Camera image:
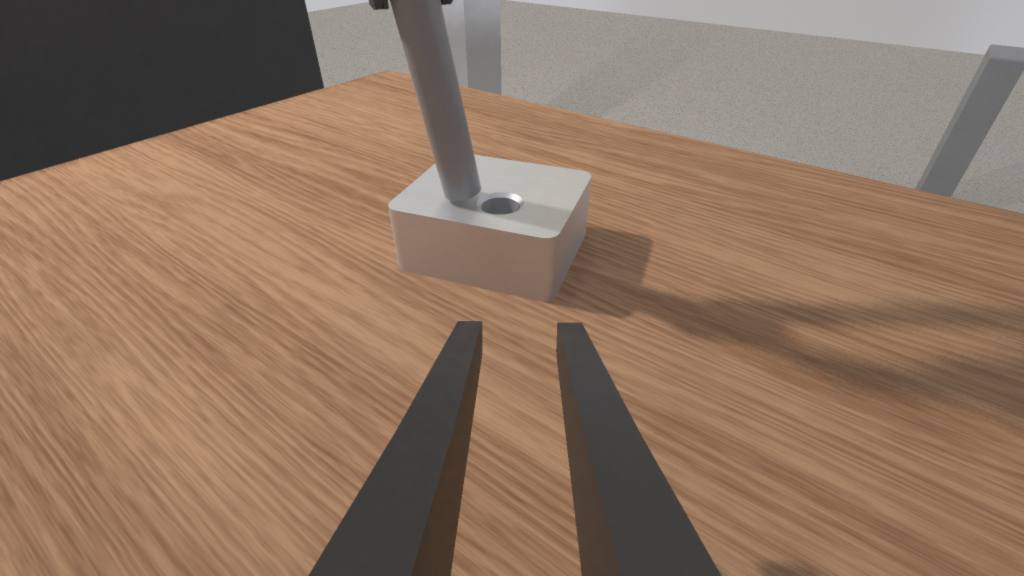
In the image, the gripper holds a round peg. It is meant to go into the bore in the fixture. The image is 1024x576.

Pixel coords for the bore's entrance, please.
x=500, y=203
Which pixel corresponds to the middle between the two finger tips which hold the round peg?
x=412, y=7
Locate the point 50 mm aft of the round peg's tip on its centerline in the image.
x=438, y=94
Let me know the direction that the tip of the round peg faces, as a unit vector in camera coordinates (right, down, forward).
[0.15, 0.73, 0.66]
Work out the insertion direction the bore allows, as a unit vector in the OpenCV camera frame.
[0.00, 0.79, 0.61]
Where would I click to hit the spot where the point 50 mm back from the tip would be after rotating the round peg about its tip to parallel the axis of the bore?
x=455, y=89
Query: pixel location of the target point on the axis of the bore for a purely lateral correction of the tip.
x=500, y=194
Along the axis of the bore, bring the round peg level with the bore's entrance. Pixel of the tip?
x=463, y=198
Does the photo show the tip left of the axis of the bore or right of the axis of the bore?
Left
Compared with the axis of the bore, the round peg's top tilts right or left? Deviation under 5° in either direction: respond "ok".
Left
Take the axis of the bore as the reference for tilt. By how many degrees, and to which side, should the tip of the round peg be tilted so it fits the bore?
8.6° to the left
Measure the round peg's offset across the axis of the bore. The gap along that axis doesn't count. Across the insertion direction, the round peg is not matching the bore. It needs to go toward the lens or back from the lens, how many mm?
Toward the lens, 6.4 mm.
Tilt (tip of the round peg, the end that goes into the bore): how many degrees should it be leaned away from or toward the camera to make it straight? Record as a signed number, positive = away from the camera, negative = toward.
-4.2°
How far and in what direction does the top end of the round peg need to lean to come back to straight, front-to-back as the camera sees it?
4.2° away from the camera
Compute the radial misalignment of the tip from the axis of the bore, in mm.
20.0 mm
